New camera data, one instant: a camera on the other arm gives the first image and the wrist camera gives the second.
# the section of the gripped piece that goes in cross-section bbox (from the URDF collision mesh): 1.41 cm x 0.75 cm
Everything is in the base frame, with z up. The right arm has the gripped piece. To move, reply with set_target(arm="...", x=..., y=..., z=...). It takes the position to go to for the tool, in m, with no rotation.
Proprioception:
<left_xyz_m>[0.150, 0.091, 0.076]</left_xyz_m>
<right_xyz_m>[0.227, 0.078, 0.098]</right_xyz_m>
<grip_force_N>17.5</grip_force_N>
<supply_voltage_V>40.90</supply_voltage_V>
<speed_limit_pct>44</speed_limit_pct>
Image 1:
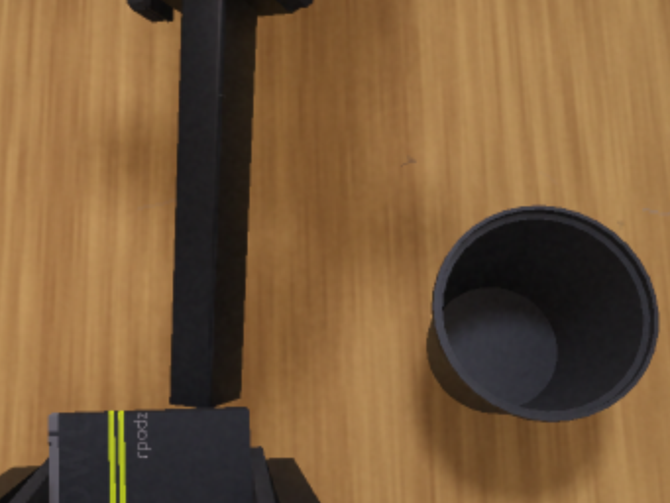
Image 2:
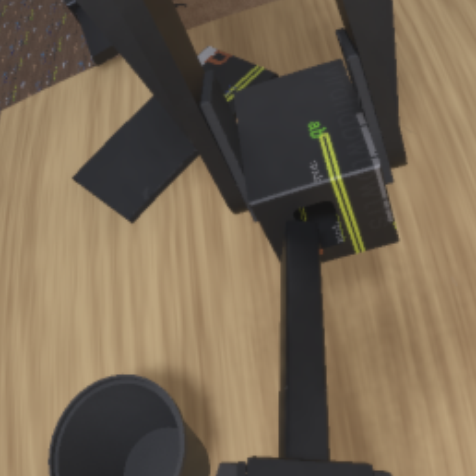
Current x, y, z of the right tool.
[0.227, 0.078, 0.098]
